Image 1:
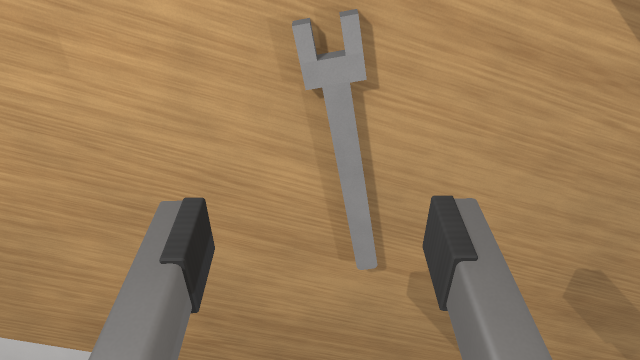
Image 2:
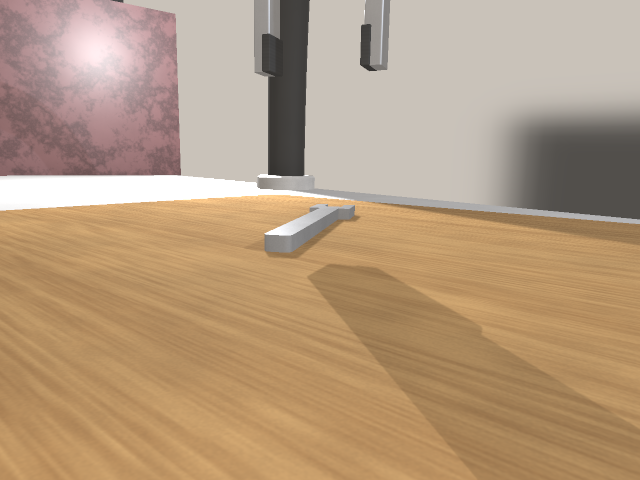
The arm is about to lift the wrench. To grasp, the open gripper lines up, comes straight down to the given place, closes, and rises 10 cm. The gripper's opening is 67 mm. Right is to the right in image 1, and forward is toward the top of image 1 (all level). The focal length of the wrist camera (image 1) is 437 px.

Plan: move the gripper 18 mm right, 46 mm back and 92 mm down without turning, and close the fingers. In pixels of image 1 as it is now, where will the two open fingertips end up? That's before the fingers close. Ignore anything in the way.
[288, 174] and [411, 173]

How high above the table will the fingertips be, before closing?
13 mm

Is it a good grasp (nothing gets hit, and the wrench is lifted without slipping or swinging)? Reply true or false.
false
